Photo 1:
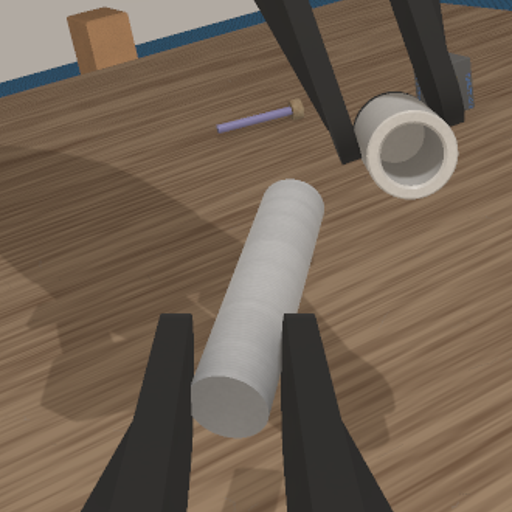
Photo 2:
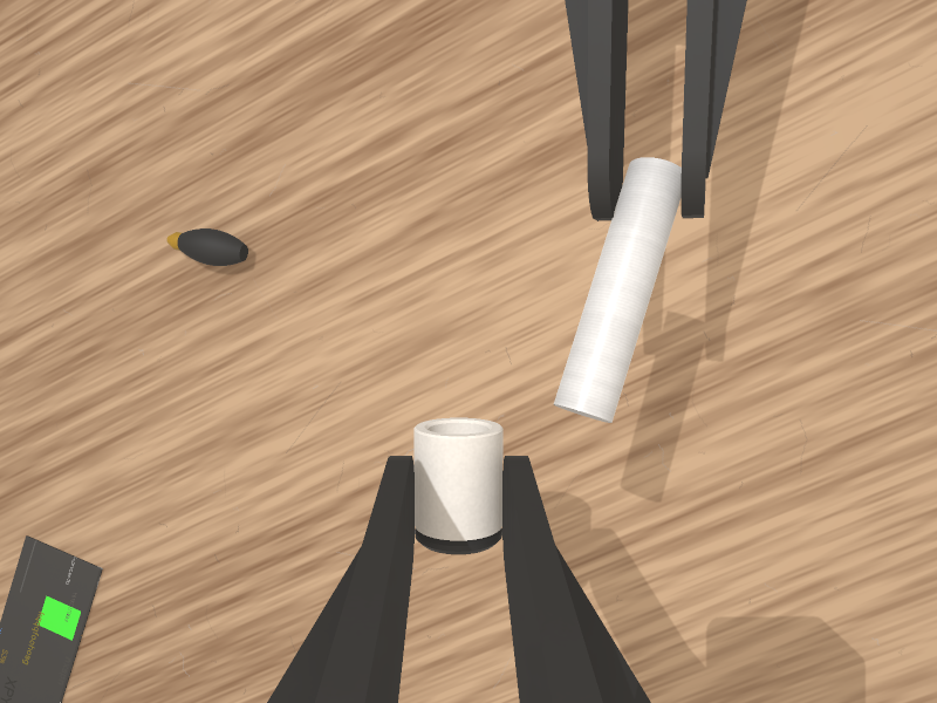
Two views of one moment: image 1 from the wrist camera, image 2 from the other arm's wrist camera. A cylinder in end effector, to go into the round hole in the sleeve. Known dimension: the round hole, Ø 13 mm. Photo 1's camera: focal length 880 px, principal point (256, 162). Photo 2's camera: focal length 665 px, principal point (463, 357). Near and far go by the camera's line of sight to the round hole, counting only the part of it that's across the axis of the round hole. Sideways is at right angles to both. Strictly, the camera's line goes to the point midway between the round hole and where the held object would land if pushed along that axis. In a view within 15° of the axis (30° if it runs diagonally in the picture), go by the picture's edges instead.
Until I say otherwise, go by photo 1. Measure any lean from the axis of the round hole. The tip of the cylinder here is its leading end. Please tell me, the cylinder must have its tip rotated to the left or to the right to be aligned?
To the left.
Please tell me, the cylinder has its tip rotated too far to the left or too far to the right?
Too far to the right.
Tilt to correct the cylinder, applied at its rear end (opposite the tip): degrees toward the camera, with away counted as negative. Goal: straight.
10°
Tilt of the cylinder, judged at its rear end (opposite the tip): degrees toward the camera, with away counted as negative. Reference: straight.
-10°
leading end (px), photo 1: (293, 206)
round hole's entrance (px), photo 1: (412, 155)
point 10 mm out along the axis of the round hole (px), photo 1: (422, 168)
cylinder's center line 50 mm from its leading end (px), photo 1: (235, 382)
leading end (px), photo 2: (582, 413)
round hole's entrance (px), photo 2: (458, 426)
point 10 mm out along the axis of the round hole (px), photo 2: (458, 379)
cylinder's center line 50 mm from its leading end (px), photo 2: (650, 194)
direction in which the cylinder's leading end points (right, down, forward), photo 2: [-0.31, 0.95, -0.08]
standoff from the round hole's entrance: 2 mm
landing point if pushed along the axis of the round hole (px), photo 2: (582, 425)
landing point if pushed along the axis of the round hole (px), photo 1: (292, 202)
